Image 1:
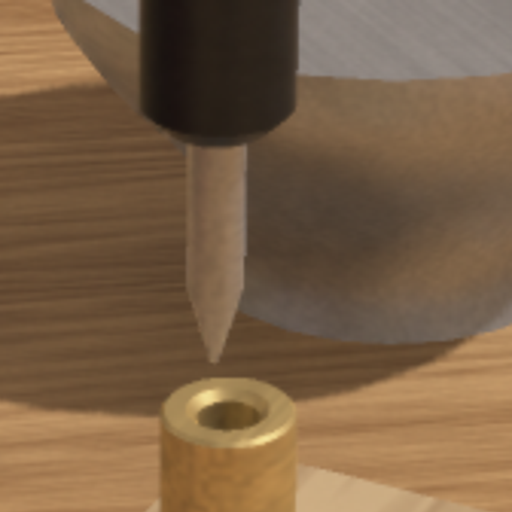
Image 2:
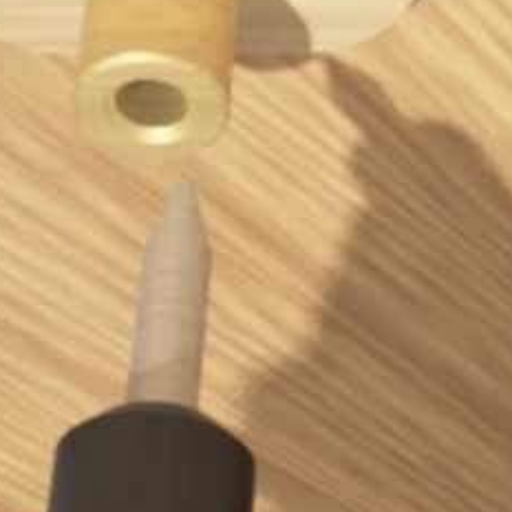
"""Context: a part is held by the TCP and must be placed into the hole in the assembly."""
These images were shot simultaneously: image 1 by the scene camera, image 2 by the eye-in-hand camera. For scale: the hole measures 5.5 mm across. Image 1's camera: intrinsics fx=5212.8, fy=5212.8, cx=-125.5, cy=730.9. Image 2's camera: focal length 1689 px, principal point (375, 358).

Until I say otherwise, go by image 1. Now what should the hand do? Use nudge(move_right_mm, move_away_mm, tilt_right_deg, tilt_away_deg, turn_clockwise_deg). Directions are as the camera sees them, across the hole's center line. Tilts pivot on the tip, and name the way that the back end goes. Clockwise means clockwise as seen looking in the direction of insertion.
nudge(1.2, 2.8, -1, 0, 0)
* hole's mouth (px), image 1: (228, 409)
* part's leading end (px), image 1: (214, 361)
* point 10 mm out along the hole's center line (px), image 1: (228, 305)
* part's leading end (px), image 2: (185, 174)
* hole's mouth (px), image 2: (151, 111)
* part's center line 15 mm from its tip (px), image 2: (168, 345)
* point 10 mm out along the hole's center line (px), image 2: (140, 217)
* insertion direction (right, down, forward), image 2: [0.00, -0.83, 0.55]
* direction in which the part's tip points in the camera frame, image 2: [0.02, -0.83, 0.56]
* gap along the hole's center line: 6.3 mm
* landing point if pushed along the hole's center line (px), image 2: (191, 109)
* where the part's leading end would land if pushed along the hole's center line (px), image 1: (214, 425)
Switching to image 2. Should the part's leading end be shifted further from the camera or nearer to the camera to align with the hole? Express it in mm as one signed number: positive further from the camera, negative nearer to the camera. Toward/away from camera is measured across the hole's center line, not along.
+0.7
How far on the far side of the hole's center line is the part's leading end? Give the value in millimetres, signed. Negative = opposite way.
-0.7
